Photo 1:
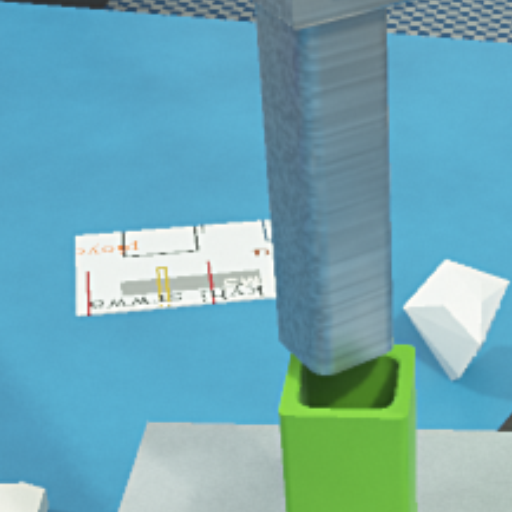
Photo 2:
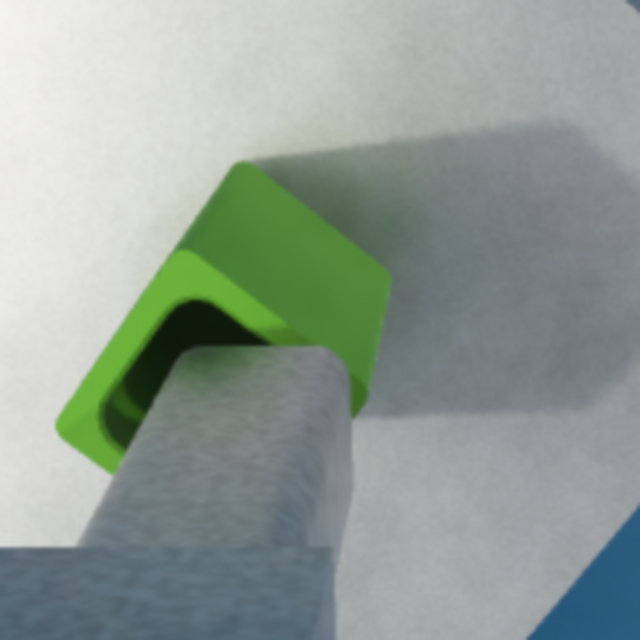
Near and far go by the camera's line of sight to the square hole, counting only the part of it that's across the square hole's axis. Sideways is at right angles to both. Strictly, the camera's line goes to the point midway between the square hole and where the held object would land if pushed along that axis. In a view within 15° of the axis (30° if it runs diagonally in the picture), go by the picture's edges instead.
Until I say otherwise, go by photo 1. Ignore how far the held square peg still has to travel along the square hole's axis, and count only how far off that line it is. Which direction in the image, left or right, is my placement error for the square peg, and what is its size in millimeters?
Left, 2.2 mm
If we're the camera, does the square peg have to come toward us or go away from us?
toward us
